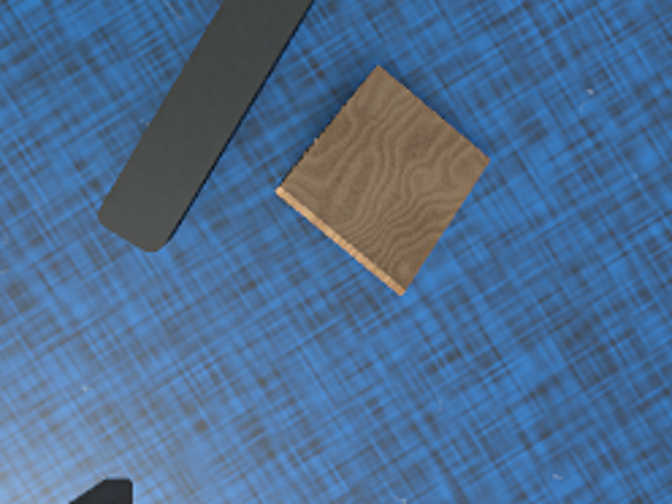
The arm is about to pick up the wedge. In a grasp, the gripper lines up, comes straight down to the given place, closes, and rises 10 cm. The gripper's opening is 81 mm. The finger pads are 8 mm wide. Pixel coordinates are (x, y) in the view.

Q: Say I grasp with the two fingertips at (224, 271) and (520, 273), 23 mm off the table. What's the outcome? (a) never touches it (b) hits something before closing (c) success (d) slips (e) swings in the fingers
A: d
